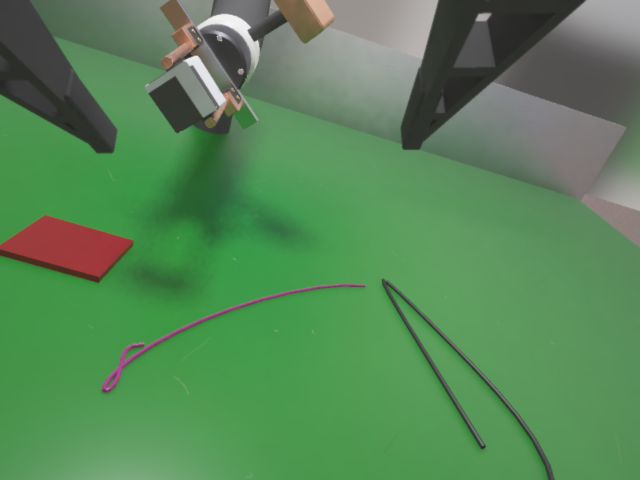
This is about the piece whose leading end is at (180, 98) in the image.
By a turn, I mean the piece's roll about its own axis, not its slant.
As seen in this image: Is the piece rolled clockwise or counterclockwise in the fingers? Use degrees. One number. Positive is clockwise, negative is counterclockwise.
0.4
